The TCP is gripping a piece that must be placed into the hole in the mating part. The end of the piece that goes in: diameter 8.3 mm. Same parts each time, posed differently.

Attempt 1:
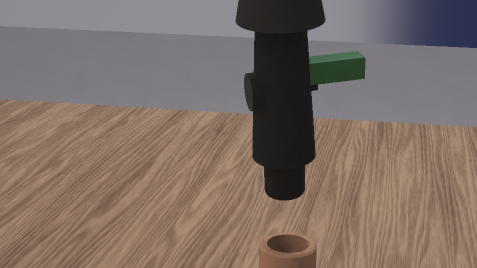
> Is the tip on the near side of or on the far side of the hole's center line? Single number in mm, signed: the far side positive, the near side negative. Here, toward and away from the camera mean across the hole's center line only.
4.0
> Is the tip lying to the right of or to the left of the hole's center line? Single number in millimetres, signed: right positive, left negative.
-1.0
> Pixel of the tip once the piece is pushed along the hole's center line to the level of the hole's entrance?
(283, 235)
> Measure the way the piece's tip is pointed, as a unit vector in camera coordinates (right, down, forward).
[0.01, 0.86, 0.51]
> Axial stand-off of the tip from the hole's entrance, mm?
10.1 mm

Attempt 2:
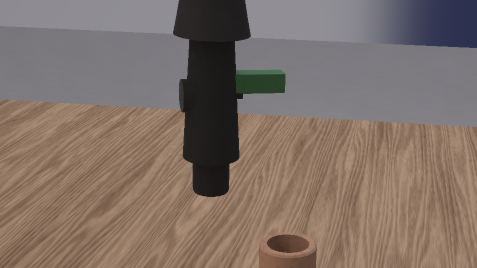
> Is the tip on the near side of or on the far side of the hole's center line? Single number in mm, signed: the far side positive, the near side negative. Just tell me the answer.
21.9
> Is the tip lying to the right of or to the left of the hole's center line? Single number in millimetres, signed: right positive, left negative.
-17.0
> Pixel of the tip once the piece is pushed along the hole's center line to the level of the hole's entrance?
(211, 202)
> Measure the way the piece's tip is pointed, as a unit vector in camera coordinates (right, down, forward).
[-0.06, 0.92, 0.39]
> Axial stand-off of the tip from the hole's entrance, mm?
3.1 mm
